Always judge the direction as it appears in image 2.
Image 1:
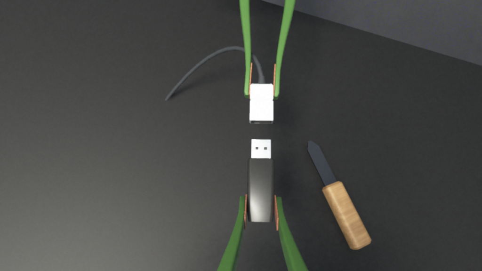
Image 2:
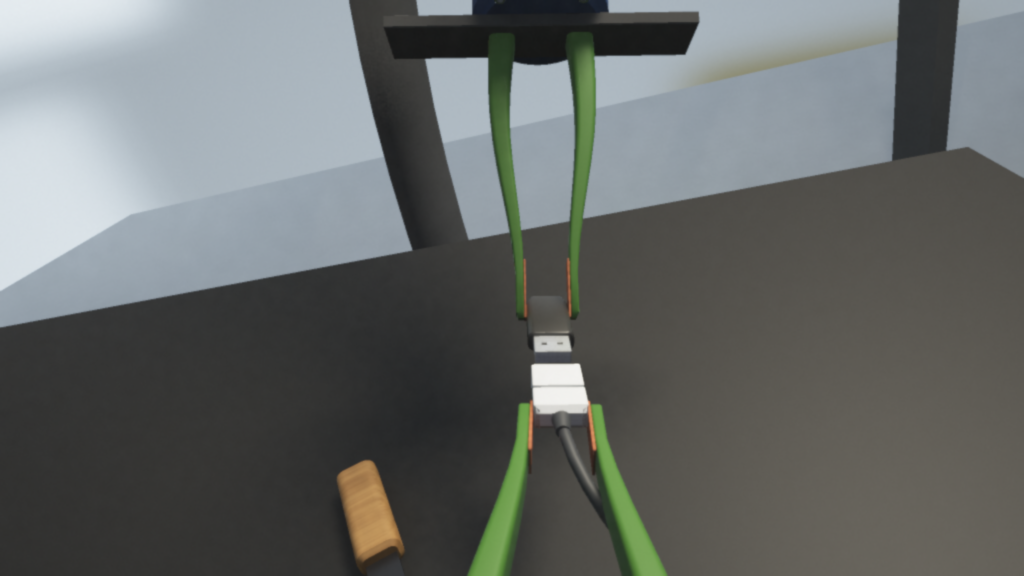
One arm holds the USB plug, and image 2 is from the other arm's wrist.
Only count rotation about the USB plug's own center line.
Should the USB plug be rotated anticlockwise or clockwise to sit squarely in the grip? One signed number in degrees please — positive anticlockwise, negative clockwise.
0
